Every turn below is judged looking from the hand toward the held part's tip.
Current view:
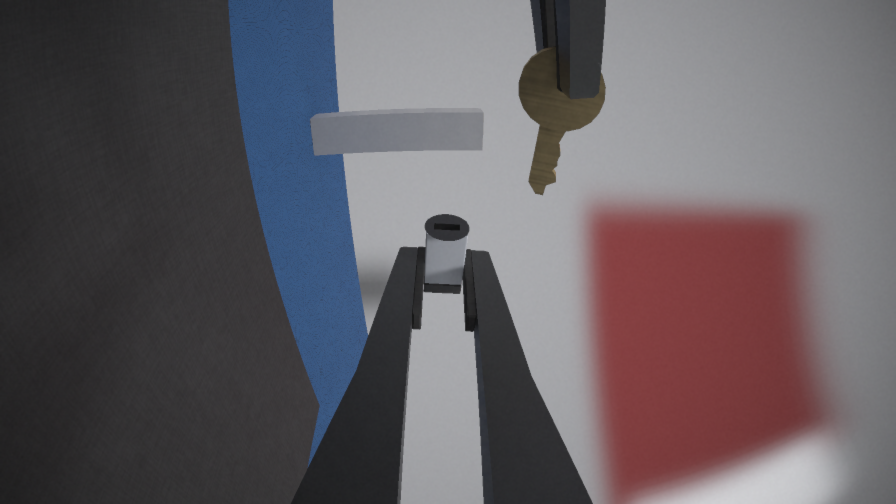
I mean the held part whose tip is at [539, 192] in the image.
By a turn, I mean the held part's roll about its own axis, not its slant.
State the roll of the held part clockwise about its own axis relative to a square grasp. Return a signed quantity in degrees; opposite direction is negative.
18.6
